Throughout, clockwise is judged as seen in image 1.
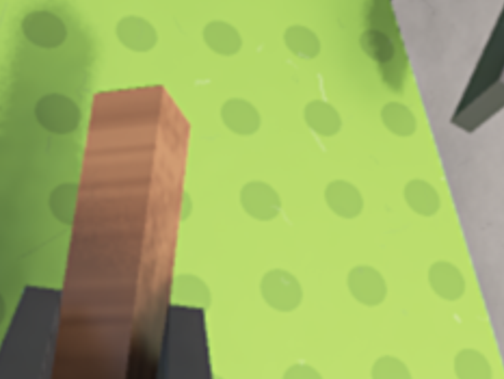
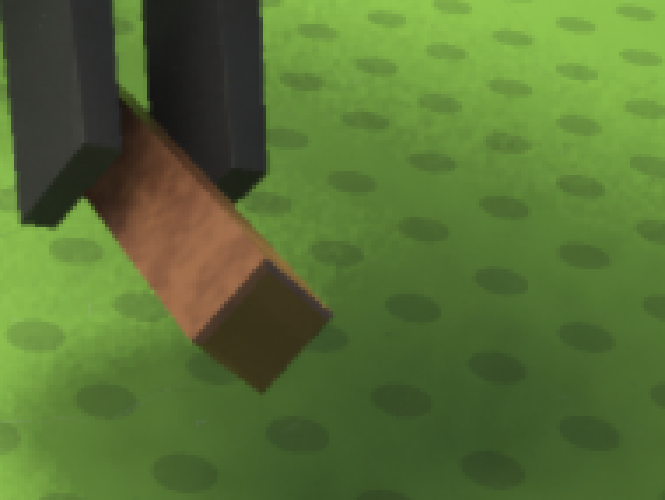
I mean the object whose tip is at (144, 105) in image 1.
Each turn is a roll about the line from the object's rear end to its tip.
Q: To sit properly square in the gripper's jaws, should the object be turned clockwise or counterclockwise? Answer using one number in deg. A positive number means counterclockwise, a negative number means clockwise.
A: -27
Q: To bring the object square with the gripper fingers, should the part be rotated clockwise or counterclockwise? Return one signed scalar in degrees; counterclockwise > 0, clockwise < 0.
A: -27
